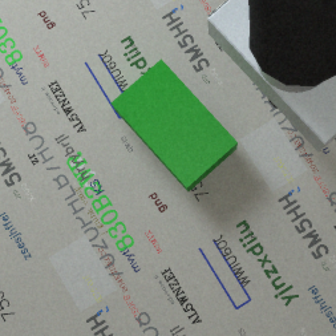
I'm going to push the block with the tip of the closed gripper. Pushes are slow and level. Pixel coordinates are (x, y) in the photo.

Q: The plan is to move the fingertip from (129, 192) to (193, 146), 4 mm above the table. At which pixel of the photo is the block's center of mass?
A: (175, 126)

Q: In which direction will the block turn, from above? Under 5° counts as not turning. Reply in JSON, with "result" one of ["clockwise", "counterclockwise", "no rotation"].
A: {"result": "counterclockwise"}
